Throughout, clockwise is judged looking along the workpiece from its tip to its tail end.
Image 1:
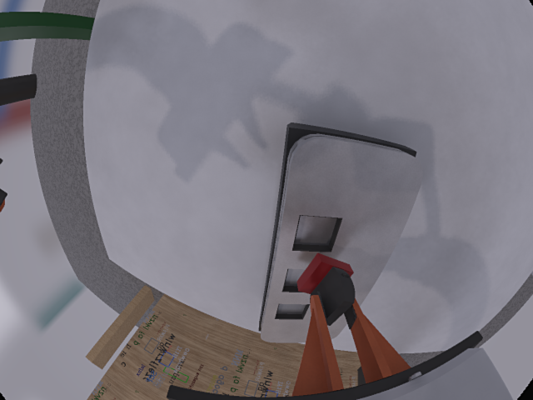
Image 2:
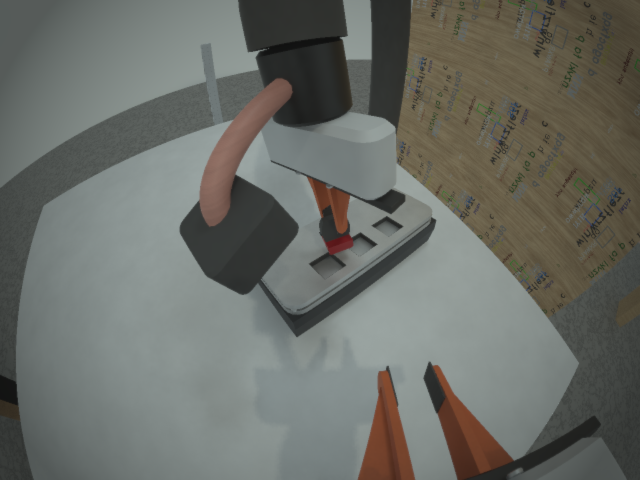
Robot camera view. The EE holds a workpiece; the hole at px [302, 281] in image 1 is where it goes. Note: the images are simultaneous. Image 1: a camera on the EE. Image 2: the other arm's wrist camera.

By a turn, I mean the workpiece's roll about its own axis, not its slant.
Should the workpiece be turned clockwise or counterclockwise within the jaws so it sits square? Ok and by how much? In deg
26° clockwise
